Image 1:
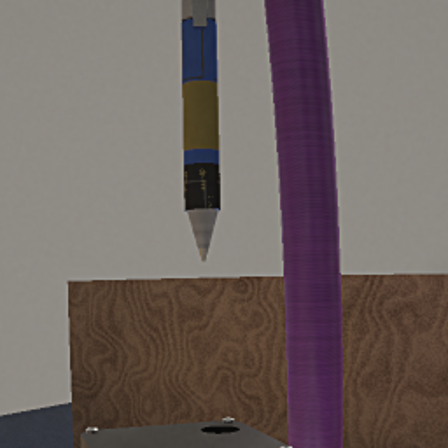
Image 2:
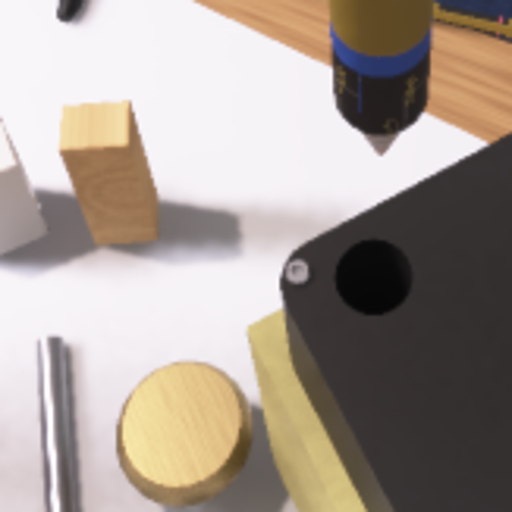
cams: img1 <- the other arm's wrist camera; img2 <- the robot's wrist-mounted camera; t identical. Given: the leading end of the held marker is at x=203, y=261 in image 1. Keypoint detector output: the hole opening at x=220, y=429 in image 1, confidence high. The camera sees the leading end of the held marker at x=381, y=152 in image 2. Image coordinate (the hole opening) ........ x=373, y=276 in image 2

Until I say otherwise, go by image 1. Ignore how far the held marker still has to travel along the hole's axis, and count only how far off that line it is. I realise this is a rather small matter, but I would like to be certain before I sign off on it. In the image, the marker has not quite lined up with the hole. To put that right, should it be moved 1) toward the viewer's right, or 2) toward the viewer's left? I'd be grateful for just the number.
1
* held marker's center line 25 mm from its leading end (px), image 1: x=202, y=202
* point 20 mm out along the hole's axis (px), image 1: x=219, y=383
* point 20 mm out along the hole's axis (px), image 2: x=373, y=240
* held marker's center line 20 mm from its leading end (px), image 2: x=381, y=97
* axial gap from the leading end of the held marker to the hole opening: 72.1 mm
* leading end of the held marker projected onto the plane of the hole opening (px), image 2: x=380, y=301
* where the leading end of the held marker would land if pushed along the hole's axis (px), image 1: x=207, y=430
